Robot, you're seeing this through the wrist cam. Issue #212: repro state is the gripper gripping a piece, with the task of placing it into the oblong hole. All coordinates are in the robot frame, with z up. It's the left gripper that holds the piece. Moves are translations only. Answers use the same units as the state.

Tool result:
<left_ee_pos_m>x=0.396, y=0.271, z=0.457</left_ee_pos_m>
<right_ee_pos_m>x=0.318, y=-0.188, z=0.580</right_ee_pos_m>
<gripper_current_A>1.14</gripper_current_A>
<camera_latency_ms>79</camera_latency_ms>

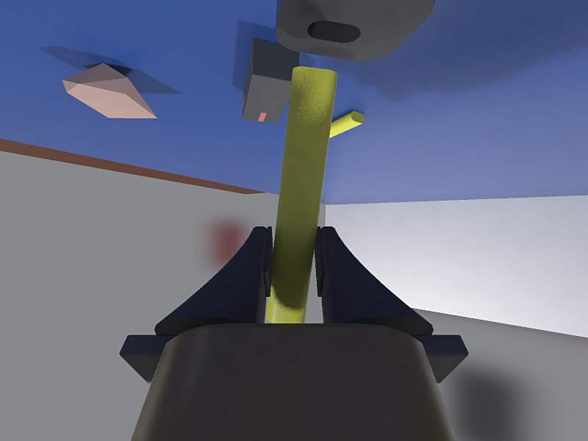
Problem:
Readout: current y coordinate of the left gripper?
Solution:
0.271 m

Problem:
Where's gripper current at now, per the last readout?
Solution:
1.14 A

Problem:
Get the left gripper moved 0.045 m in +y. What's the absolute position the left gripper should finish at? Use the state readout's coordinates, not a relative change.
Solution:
x=0.396, y=0.316, z=0.457
